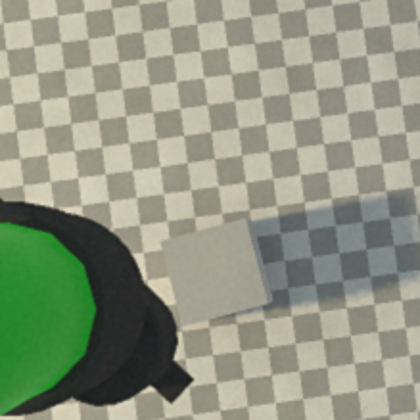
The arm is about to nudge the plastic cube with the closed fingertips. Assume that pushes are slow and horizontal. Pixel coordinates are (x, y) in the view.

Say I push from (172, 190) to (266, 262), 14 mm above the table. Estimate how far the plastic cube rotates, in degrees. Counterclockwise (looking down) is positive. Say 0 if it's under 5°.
-44
